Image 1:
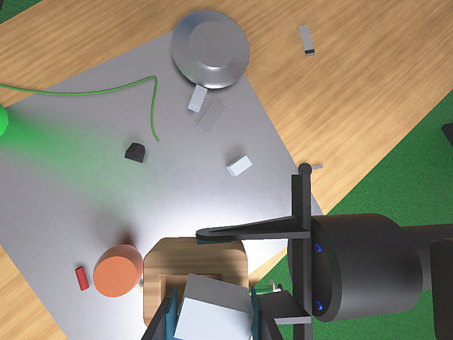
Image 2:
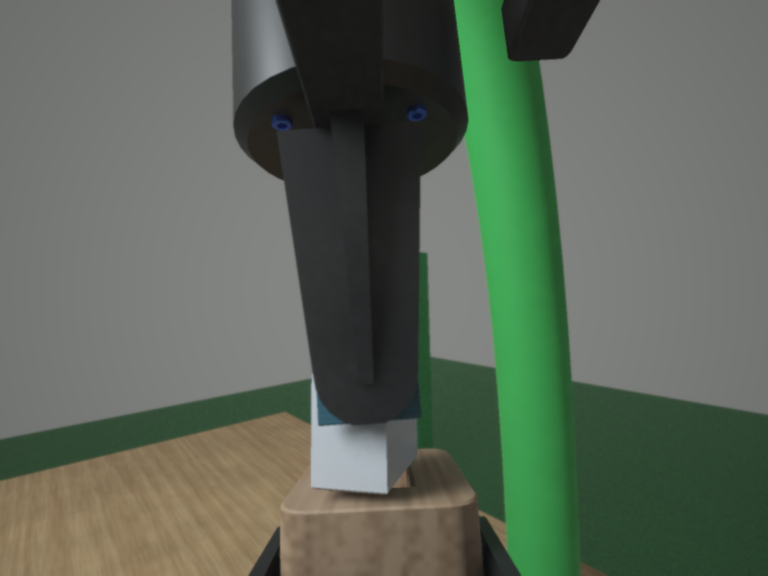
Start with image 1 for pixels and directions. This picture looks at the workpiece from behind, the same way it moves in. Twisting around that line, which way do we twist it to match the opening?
Counterclockwise.
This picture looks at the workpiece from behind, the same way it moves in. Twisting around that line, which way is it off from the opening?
Clockwise.
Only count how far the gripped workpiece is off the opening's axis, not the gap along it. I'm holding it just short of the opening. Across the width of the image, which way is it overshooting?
To the right.
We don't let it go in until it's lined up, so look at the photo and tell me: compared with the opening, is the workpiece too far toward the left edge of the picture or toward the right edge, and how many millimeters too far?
Toward the right edge, 12.3 mm
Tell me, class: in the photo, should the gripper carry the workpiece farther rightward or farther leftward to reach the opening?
It should carry it farther leftward.
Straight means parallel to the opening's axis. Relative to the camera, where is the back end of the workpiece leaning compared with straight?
Toward the camera
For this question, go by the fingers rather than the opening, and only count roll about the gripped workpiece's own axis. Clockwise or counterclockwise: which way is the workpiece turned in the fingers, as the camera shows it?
clockwise
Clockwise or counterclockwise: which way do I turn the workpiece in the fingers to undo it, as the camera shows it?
counterclockwise
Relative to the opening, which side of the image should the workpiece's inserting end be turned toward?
Right
